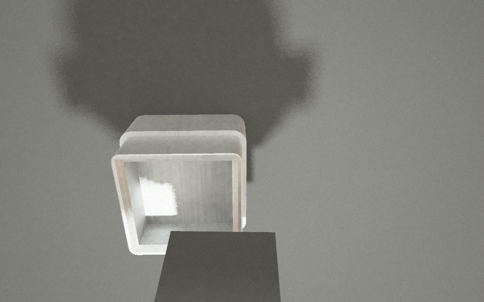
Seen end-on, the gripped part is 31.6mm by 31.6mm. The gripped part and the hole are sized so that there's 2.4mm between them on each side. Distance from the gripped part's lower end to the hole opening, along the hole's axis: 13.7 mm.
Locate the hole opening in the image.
(181, 208)
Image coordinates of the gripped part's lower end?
(224, 260)
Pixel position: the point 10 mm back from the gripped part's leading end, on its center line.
(222, 289)
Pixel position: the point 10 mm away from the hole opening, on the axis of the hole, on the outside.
(177, 227)
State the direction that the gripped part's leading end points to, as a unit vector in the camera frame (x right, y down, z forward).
[0.01, -0.63, 0.78]
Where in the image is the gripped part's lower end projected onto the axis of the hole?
(175, 234)
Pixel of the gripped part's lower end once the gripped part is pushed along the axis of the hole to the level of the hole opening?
(225, 232)
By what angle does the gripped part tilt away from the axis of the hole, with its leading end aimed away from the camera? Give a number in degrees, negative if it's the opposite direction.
-13
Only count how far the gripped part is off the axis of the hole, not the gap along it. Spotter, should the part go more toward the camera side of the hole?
Yes
